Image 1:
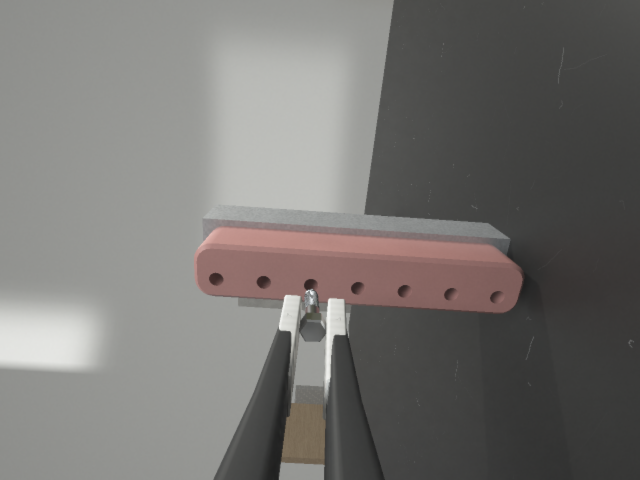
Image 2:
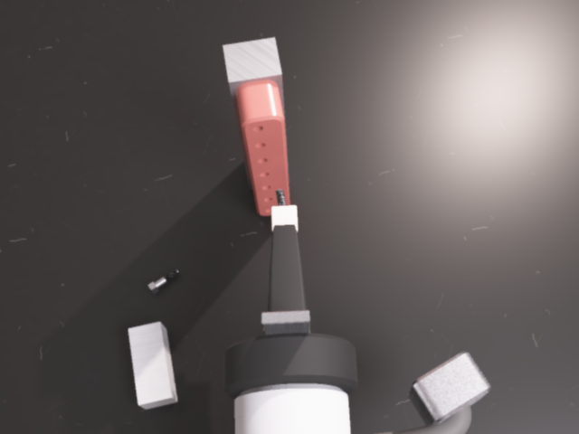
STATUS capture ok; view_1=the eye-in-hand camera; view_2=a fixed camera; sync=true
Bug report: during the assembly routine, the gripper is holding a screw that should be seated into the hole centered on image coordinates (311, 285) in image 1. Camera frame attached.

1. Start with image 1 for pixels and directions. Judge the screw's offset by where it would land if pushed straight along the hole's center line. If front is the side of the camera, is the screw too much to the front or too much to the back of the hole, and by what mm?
Too much to the front, 7.1 mm.
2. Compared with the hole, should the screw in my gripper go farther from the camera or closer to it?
It should go farther from the camera.
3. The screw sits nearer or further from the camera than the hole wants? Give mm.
Nearer, 7.1 mm.
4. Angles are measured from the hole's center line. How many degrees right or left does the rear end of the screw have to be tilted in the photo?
3° left.
